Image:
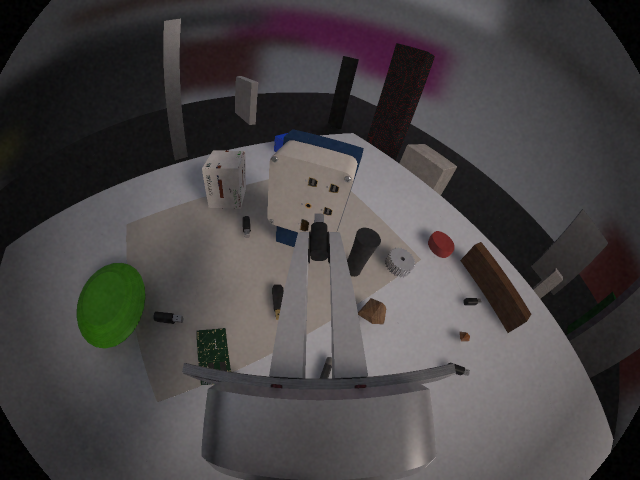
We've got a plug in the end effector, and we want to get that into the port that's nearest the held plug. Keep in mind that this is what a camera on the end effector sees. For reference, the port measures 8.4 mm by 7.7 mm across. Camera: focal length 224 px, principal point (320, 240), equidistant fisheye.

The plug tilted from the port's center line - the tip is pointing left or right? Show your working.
Tip at (319, 217)
30 mm back along its center line: (319, 245)
If it were straight, that would be at (308, 244)
The difference has a component of 10.4 px right
At about 1.46 px/mm, that's 10.4 / 1.46 = 7.1 mm
Its back end leans asin(7.1 / 30) = 14° that way, so its tip points left
So: left
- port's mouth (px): (334, 188)
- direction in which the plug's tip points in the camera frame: [0.00, -0.73, 0.68]
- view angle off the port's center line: 34°
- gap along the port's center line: 42.5 mm
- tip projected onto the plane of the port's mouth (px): (330, 188)
